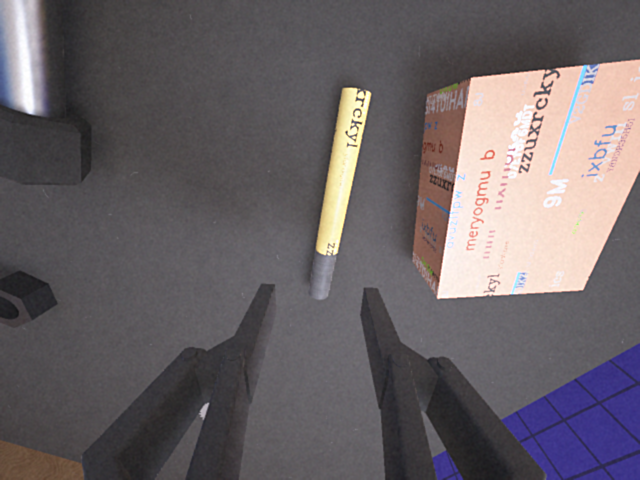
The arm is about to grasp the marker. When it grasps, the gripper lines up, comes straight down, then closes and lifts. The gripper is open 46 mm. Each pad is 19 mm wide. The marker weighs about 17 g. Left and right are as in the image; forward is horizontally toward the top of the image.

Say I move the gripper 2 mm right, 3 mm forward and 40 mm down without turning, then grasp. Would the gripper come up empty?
Yes
